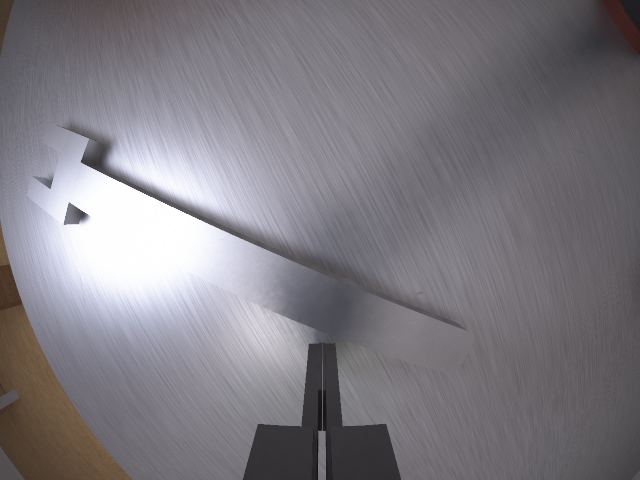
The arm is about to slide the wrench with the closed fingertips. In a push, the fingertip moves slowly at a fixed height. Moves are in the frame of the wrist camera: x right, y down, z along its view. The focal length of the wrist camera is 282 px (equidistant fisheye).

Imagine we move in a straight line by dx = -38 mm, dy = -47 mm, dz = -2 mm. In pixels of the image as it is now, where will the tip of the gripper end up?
[230, 254]

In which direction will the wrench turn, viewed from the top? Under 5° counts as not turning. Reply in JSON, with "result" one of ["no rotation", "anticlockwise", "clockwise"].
{"result": "anticlockwise"}
